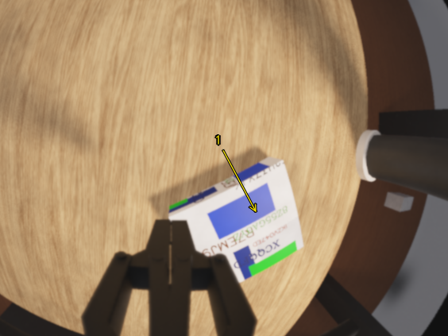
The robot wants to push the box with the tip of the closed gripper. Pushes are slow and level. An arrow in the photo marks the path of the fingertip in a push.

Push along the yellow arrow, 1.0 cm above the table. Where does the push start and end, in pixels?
From [223, 150] to [255, 211]

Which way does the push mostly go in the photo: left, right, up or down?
down

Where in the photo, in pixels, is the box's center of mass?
[243, 230]

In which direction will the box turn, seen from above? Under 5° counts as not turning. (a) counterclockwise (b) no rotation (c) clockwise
c
